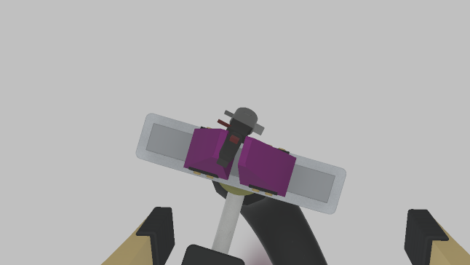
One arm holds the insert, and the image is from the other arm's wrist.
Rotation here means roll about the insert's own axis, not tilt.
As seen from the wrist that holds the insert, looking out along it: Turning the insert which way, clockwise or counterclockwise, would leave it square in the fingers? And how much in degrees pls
12° clockwise
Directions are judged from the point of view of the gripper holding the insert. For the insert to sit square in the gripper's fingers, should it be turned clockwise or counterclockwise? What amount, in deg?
12° clockwise
